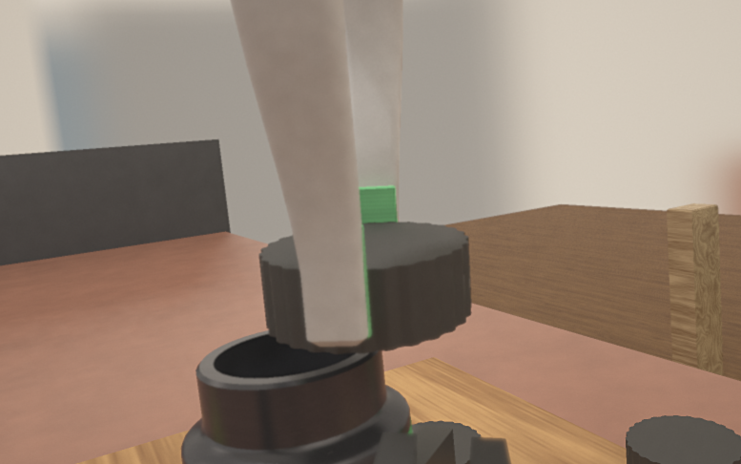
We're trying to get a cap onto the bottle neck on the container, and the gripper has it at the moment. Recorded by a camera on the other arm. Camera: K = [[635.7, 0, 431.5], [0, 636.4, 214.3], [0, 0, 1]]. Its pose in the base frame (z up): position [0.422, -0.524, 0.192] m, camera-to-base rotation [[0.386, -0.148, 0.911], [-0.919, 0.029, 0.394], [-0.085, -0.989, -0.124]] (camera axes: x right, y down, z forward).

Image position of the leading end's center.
(370, 313)
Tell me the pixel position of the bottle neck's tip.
(290, 349)
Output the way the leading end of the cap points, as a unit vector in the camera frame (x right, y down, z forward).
[0.05, 0.98, 0.19]
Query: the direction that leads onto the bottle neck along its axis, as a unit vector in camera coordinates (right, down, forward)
[0.08, 0.99, 0.12]
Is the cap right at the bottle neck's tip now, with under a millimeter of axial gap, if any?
No
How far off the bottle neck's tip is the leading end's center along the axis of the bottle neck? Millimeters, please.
10.0 mm
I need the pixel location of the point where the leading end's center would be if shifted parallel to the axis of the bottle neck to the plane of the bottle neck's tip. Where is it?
(373, 345)
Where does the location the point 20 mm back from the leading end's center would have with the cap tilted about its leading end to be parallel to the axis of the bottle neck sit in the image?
(363, 245)
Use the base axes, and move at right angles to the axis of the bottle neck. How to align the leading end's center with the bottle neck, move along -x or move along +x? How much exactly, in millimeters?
-x, 7.3 mm
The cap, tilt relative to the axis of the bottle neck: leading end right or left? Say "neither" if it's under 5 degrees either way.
neither
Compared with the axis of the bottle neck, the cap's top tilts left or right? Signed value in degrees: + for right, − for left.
1
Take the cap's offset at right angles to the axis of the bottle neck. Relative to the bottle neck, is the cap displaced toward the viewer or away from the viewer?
Toward the viewer
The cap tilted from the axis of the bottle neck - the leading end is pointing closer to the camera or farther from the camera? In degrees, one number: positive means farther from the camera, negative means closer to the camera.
4
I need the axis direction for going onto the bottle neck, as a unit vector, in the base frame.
[0.00, 0.00, -1.00]
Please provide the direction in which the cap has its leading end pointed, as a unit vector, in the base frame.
[0.05, 0.05, -1.00]
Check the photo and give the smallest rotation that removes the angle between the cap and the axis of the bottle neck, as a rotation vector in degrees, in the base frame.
[-3, 3, 0]
